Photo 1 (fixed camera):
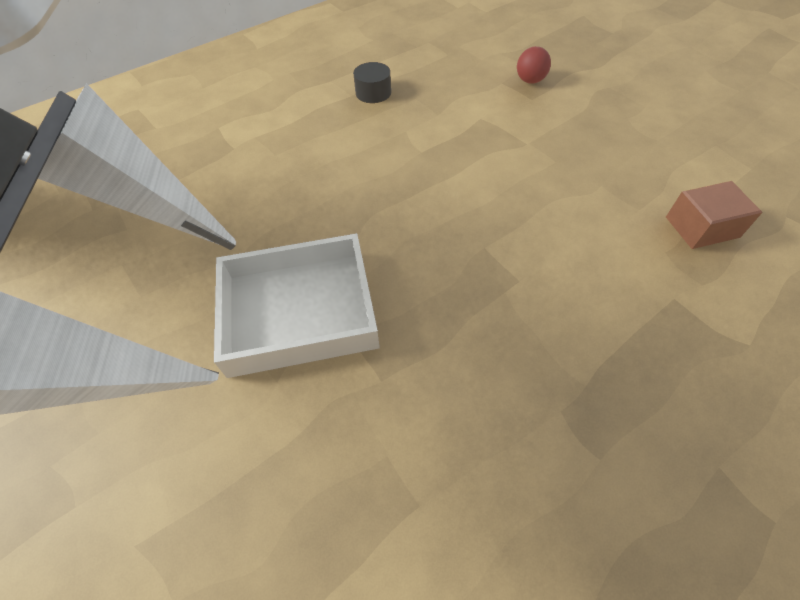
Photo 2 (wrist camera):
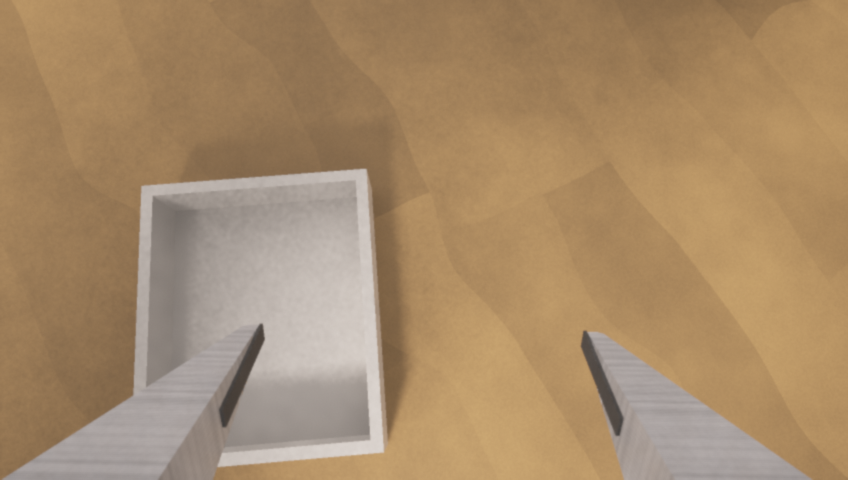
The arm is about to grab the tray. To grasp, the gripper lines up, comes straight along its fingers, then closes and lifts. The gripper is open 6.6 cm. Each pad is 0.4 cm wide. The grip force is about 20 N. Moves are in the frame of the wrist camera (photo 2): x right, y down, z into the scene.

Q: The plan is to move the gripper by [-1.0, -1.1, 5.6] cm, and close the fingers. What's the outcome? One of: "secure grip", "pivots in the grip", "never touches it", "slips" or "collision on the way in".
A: never touches it

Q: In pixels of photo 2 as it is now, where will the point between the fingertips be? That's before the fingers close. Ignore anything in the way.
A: [390, 267]
